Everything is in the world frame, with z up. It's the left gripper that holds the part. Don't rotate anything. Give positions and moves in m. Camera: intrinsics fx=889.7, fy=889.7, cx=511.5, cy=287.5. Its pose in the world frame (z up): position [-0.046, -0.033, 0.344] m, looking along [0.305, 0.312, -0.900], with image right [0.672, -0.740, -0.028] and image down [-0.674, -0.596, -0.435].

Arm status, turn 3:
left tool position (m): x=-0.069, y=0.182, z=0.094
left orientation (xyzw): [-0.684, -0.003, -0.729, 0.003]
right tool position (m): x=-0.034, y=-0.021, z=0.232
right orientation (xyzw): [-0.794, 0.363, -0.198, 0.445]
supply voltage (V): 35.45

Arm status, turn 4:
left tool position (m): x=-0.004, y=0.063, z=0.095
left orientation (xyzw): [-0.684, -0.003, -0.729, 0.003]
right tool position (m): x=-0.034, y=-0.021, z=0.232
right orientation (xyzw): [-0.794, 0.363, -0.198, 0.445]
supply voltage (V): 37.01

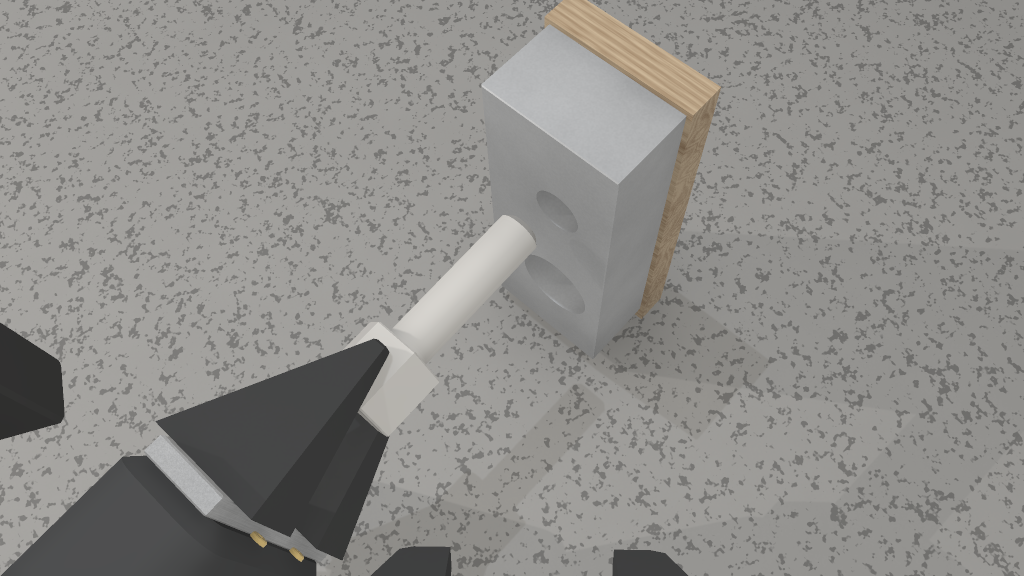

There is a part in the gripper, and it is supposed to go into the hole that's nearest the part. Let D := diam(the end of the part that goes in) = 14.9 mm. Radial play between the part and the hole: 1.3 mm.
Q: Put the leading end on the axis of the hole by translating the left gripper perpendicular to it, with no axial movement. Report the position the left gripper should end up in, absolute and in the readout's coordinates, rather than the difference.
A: x=-0.004, y=0.058, z=0.097
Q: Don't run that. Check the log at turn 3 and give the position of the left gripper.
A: x=-0.069, y=0.182, z=0.094
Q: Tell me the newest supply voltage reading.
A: 37.01 V
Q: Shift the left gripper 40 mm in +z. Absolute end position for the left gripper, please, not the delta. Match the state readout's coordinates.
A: x=-0.004, y=0.063, z=0.135
